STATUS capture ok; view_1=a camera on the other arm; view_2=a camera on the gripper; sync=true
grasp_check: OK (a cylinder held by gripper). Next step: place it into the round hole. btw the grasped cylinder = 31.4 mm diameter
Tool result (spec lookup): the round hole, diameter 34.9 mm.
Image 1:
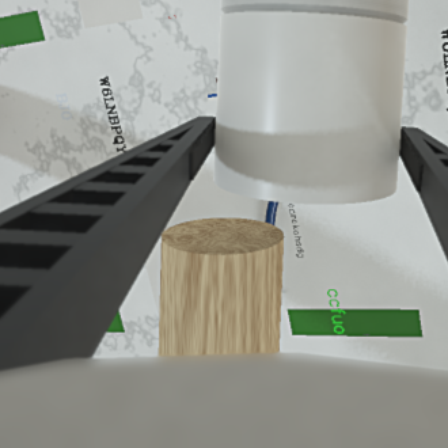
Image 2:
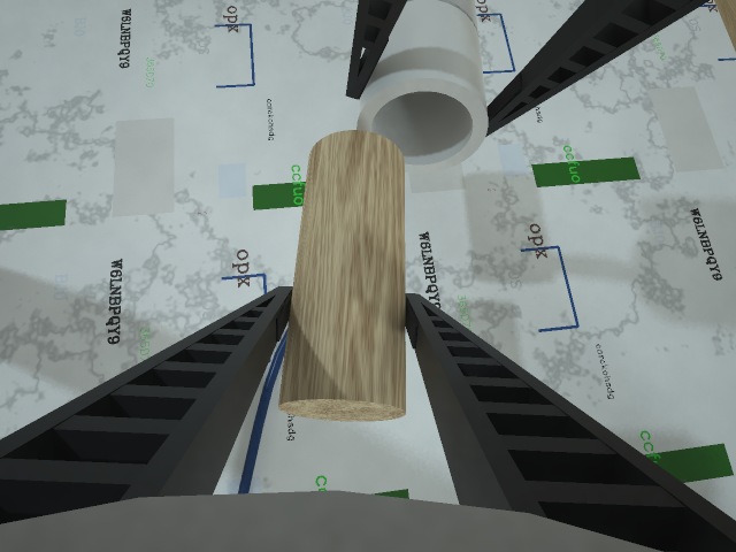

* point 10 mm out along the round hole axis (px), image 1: (303,221)
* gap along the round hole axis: 16.3 mm
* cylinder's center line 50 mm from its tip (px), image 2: (348,306)

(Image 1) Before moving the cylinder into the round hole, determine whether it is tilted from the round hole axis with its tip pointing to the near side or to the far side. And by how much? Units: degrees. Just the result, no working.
0°
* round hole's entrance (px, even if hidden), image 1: (305,181)
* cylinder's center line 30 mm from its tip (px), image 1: (220,345)
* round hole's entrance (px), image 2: (421,131)
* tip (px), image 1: (223,234)
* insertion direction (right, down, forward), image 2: [0.05, -0.88, 0.47]

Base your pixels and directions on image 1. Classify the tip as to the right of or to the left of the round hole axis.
left
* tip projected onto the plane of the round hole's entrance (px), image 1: (226,172)
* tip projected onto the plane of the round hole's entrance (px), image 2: (359,127)
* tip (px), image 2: (356,164)

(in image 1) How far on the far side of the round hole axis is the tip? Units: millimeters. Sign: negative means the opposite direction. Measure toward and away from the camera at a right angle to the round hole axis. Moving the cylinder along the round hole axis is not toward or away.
+7.8

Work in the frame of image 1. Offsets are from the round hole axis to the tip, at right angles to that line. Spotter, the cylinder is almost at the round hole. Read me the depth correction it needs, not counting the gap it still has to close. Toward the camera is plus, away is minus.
+7.8 mm

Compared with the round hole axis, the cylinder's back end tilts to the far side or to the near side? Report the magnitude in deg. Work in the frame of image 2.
0°
